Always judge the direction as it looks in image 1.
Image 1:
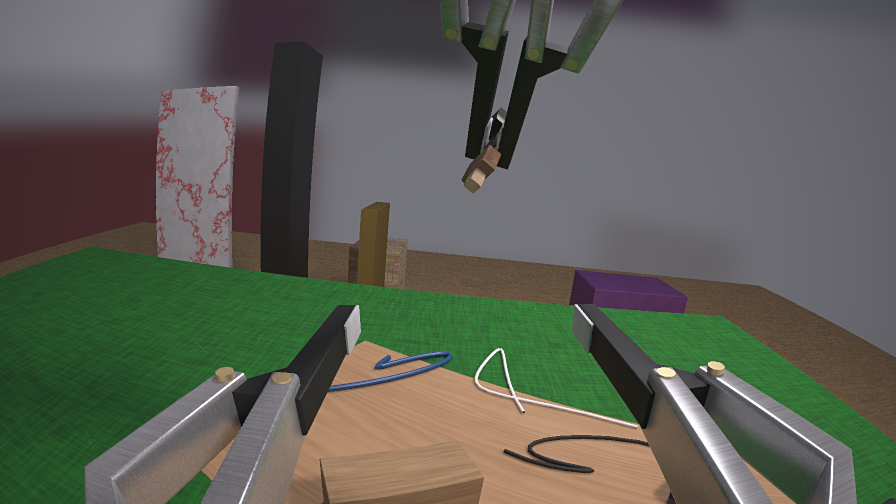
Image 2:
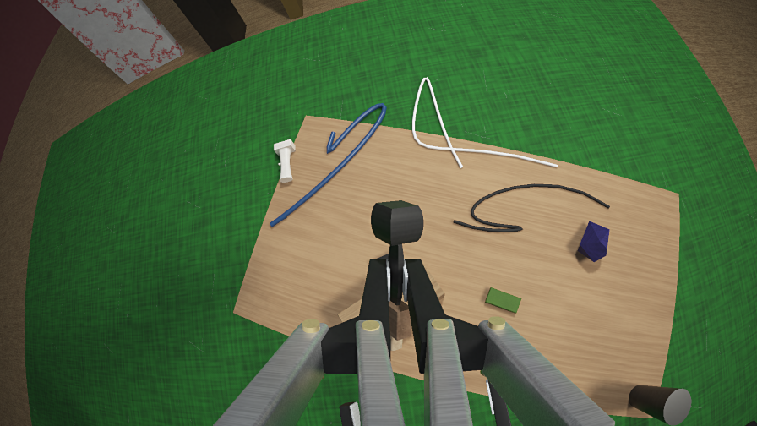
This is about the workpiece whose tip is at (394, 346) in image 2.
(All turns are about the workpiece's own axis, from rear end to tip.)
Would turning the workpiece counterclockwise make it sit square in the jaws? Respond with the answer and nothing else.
Yes
